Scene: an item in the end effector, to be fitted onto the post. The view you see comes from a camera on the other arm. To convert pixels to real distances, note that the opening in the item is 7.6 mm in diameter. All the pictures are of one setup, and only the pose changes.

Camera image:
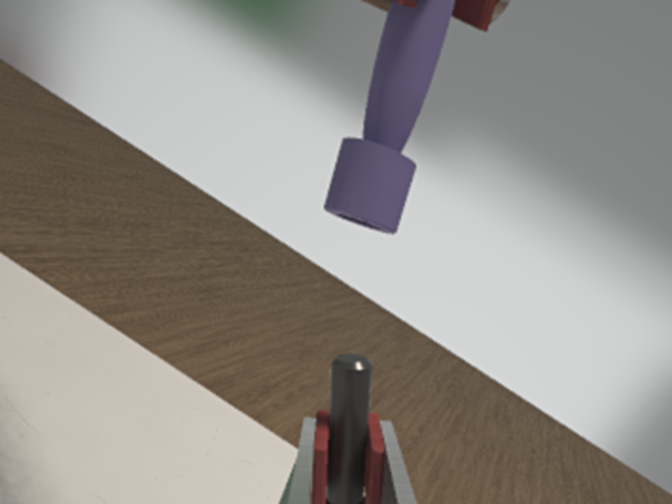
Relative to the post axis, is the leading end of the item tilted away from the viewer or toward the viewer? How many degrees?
Toward, 9.8°

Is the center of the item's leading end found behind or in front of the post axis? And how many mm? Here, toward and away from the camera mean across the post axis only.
Behind, 3 mm

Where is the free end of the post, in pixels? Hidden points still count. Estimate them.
(352, 358)

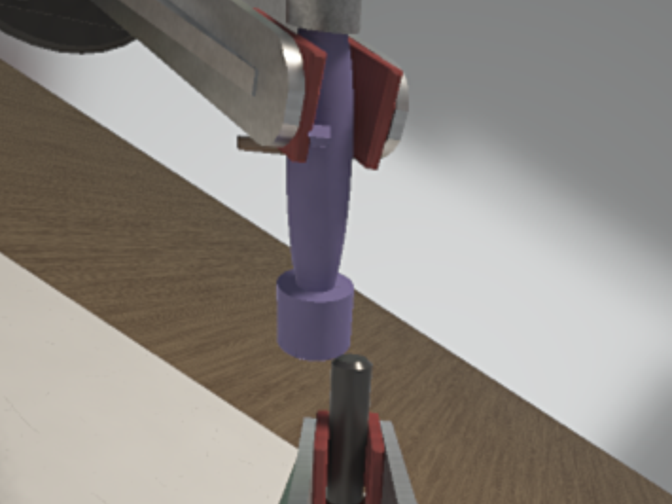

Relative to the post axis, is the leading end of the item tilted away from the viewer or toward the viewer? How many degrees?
Away, 15.7°

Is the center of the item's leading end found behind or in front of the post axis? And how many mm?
Behind, 2 mm

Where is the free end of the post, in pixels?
(352, 358)

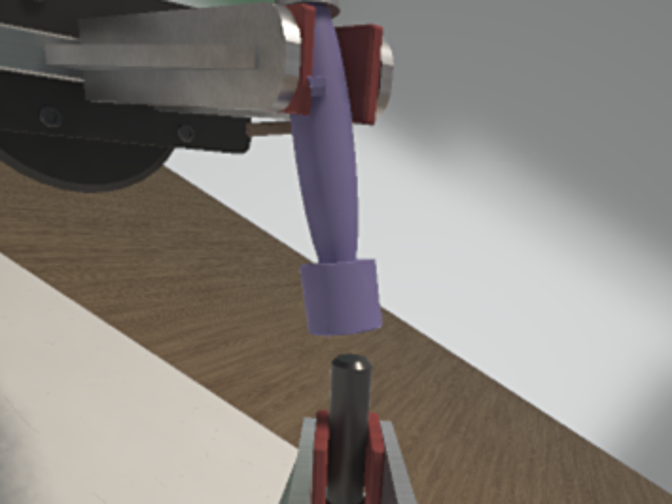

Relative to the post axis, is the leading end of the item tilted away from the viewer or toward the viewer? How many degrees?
Toward, 5.7°

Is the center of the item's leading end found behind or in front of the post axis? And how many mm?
0 mm

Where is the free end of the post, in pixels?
(352, 358)

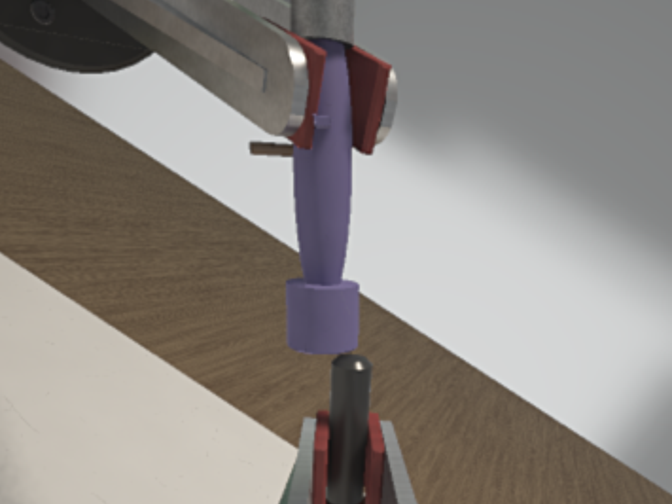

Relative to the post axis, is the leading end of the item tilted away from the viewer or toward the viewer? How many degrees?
Toward, 1.2°

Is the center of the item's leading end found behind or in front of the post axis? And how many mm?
Behind, 4 mm

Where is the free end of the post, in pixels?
(352, 358)

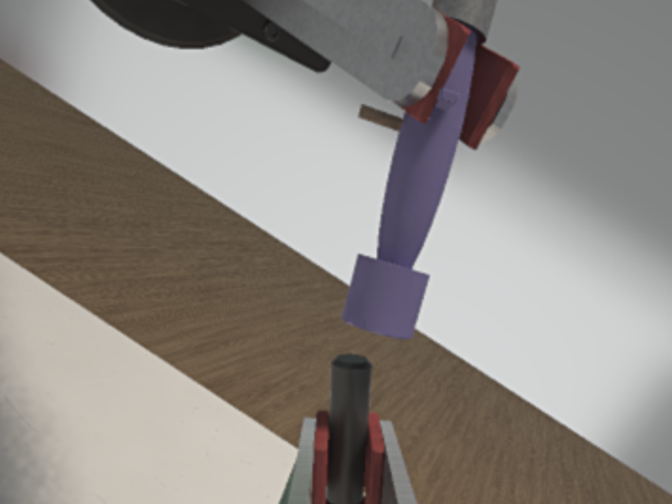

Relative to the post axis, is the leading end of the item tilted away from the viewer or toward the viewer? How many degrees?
Toward, 6.8°

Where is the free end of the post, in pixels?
(352, 358)

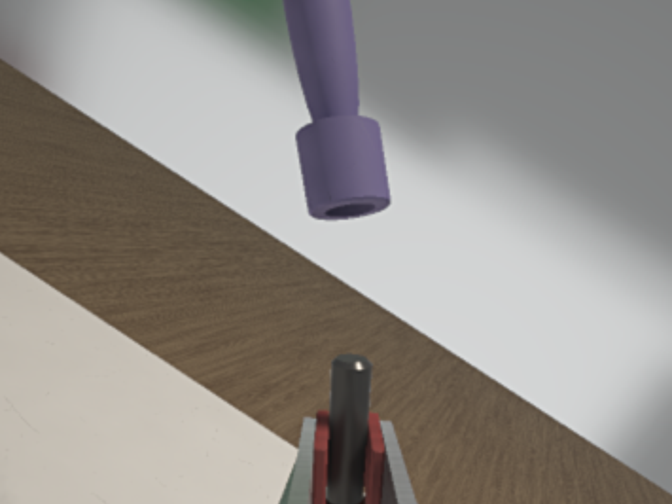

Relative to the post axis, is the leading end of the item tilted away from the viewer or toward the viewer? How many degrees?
Toward, 16.2°

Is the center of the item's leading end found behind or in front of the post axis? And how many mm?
In front, 5 mm

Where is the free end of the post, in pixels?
(352, 358)

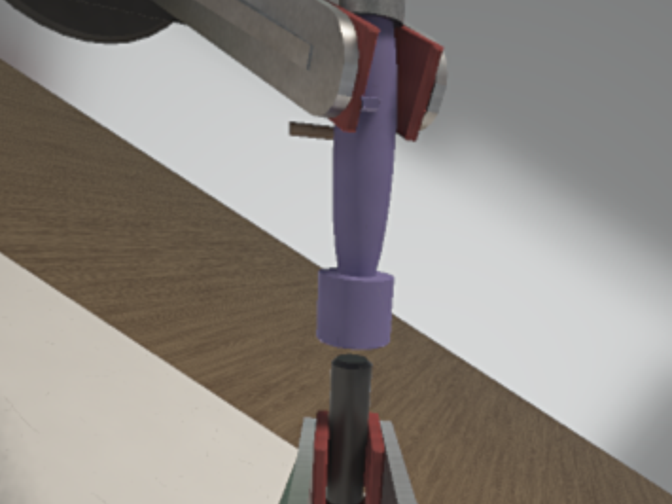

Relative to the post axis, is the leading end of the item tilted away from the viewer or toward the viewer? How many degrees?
0.0°

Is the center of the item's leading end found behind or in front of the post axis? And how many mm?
0 mm

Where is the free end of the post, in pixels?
(352, 358)

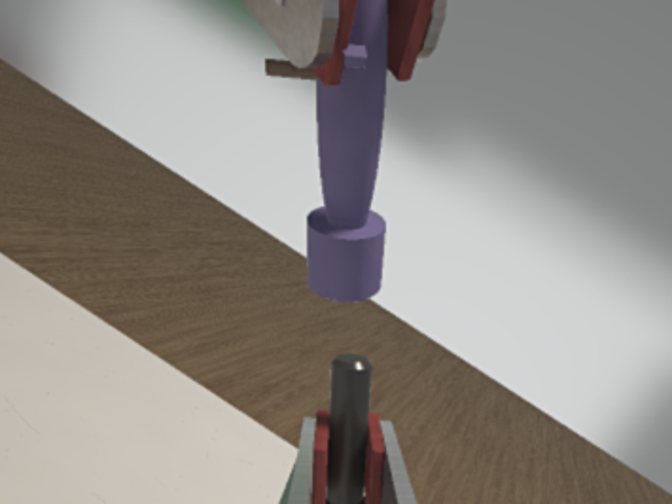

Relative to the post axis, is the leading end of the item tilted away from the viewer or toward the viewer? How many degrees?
Away, 19.9°

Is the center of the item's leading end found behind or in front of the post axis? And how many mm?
Behind, 3 mm

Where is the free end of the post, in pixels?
(352, 358)
